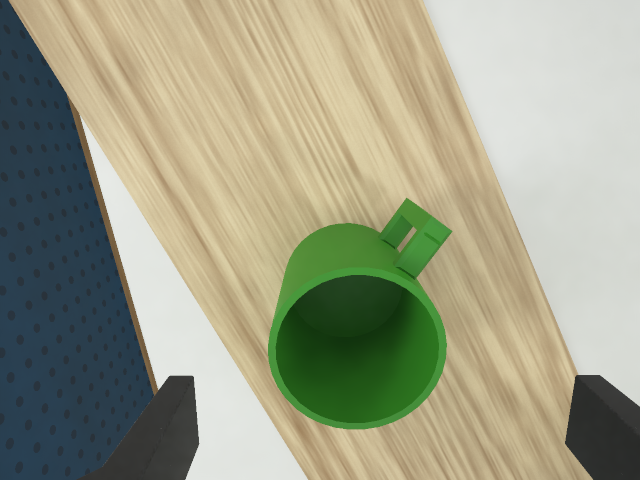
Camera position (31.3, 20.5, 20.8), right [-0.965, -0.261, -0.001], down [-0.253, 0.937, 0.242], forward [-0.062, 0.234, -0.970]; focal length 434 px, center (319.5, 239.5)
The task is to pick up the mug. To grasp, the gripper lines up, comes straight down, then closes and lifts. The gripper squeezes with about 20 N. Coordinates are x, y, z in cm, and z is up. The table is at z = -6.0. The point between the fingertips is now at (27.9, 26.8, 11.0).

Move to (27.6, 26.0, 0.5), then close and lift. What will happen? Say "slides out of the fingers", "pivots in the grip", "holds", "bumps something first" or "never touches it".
holds

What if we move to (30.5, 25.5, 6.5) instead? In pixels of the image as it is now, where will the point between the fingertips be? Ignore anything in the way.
(306, 280)

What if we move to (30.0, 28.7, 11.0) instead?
(287, 453)

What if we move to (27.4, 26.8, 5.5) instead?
(377, 324)

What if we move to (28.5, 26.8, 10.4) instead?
(359, 390)

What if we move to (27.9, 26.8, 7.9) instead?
(369, 351)

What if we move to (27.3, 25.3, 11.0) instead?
(427, 365)

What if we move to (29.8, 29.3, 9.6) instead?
(291, 435)

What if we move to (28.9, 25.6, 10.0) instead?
(358, 340)
